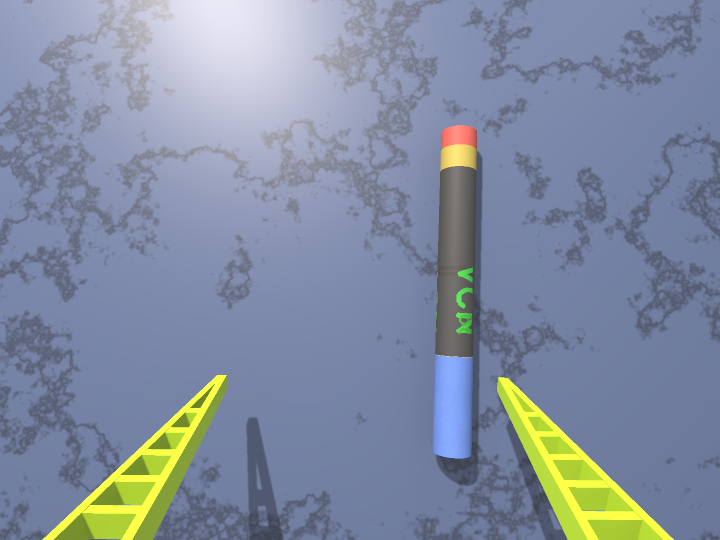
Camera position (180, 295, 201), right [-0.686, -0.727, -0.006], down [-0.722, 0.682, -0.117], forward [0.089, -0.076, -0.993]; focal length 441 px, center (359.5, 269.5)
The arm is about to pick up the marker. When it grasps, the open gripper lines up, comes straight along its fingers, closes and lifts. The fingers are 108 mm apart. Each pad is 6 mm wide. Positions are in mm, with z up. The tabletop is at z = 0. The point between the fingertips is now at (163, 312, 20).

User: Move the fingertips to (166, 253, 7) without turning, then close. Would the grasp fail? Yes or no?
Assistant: No

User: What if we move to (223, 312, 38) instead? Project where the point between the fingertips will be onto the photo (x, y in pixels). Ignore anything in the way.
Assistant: (250, 268)

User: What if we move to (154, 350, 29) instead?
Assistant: (304, 475)

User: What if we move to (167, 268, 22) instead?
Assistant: (435, 300)
